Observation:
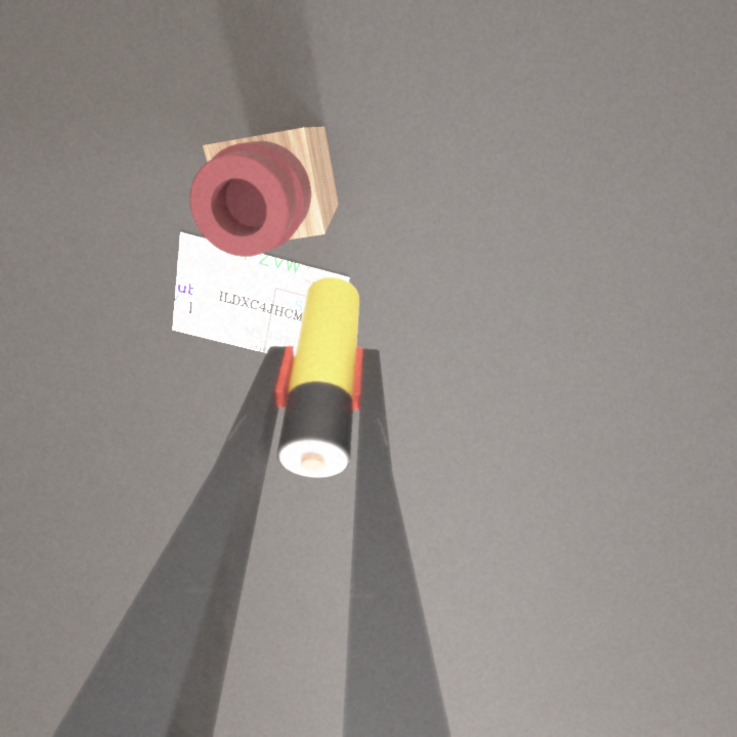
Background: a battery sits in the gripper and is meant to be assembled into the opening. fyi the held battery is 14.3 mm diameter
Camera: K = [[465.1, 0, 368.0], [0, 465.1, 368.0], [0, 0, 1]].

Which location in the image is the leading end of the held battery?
(332, 297)
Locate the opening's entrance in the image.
(239, 208)
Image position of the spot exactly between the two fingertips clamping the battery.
(325, 354)
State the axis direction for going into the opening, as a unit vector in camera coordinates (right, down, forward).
[0.01, -0.47, 0.89]
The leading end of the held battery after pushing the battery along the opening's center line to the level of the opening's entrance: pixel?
(335, 285)
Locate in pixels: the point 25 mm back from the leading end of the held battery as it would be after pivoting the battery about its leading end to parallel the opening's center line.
(323, 335)
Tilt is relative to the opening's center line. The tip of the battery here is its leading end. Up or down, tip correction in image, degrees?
Down 20°
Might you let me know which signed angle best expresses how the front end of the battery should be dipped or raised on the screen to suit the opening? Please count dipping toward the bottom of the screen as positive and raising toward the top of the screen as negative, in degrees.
+20°
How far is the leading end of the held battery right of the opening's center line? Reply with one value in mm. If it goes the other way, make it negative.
+25.3
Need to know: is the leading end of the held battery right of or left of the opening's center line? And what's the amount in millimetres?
25.3 mm right
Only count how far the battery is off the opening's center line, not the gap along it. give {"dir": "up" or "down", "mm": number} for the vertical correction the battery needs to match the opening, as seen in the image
{"dir": "up", "mm": 21.2}
